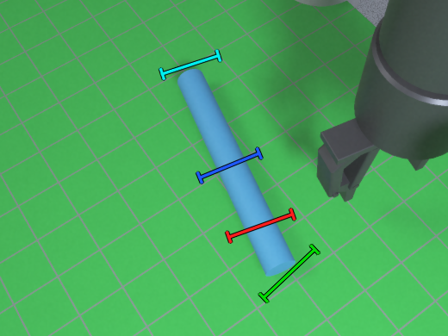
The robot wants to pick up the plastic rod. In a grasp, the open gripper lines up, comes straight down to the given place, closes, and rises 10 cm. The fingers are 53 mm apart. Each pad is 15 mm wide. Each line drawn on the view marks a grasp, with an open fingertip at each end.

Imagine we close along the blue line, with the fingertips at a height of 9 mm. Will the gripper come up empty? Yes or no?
No
